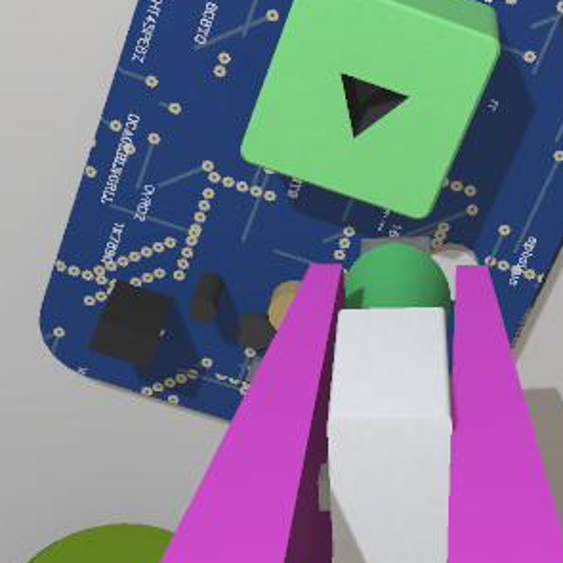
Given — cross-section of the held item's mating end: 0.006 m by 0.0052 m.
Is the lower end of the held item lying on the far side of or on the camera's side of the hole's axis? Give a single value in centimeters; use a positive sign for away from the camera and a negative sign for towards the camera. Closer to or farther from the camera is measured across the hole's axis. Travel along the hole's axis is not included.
0.6
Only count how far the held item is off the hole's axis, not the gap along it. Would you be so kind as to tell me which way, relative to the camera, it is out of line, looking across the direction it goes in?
Away from the camera
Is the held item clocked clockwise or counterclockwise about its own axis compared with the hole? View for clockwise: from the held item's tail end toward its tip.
Counterclockwise
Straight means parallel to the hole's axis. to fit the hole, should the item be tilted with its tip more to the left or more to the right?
right
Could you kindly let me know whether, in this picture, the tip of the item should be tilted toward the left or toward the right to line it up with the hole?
The tip should be tilted toward the right.
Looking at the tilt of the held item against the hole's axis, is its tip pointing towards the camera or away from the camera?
Away
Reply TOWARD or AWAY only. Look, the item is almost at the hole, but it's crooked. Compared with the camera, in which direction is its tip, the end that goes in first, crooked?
AWAY
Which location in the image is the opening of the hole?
[368, 102]
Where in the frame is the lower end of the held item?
[396, 254]
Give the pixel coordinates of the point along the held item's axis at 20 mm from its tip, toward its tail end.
[394, 388]
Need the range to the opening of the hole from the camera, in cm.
12.3 cm
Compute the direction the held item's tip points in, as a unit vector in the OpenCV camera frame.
[-0.03, -0.29, 0.96]
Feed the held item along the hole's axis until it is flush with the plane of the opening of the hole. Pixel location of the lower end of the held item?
[403, 160]
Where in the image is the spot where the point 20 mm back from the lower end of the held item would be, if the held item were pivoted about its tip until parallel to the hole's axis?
[385, 402]
